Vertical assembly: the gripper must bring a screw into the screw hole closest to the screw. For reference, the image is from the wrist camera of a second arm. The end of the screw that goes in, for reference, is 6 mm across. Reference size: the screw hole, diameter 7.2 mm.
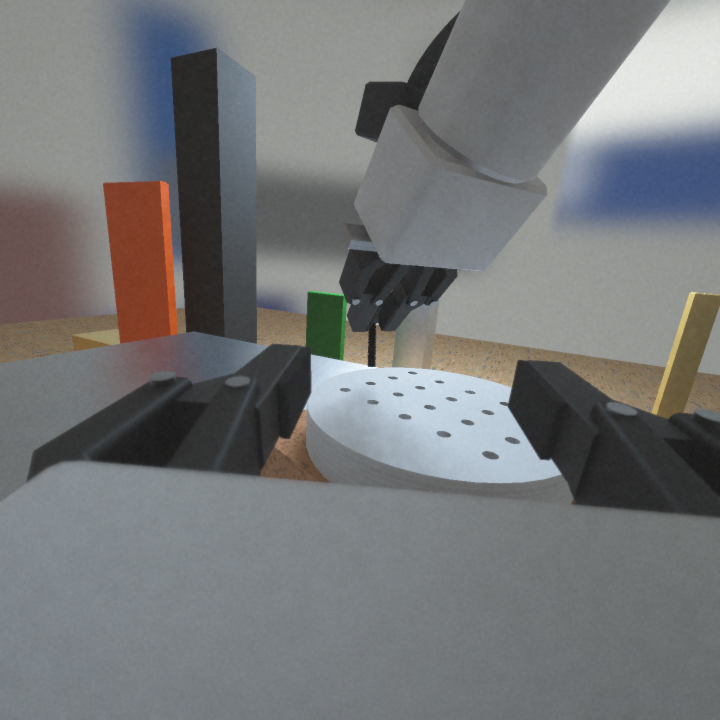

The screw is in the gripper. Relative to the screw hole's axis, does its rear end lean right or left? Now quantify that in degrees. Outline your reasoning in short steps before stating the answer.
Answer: Leading end at [371, 366]
20 mm back along its center line: [372, 337]
If it were straight, that would be at [374, 337]
The difference has a component of 1.8 px left
At about 1.49 px/mm, that's 1.8 / 1.49 = 1.2 mm
Its rear end leans asin(1.2 / 20) = 3° that way, so its leading end points right
Final answer: 3° left
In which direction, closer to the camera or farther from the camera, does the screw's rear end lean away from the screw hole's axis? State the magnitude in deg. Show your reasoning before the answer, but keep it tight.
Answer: If it were straight, the screw would be seen about 74° from end-on
It's seen about 80° from end-on
Its rear end leans 80 - 74 = 6° farther from the camera, so its leading end points closer to the camera
Final answer: 6° farther
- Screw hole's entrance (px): [370, 383]
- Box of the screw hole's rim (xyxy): [365, 381, 375, 385]
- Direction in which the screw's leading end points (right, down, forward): [-0.02, 0.99, 0.15]
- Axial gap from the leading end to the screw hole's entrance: 11.7 mm
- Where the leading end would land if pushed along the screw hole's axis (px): [370, 382]
